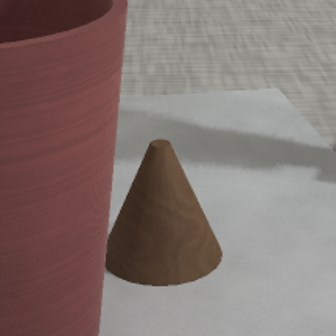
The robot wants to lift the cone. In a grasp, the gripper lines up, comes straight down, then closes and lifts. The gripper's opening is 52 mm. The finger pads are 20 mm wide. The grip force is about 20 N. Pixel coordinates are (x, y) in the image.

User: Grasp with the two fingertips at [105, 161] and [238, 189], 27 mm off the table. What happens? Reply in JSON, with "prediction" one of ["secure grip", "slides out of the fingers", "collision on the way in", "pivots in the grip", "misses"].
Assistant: {"prediction": "secure grip"}
